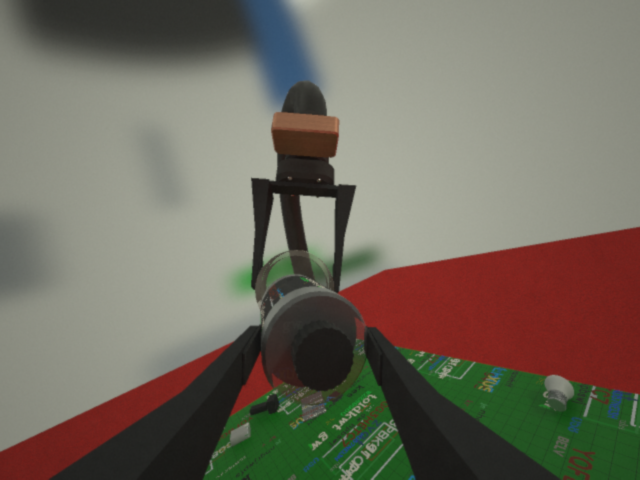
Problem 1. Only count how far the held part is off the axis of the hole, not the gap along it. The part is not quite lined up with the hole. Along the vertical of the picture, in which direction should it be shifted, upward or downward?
Upward
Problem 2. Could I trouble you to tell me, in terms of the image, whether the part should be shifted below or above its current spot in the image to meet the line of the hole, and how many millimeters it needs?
Above, 11.1 mm
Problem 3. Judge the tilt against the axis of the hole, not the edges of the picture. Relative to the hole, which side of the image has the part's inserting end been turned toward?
Left
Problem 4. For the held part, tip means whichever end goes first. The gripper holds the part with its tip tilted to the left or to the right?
The tip is tilted to the left.
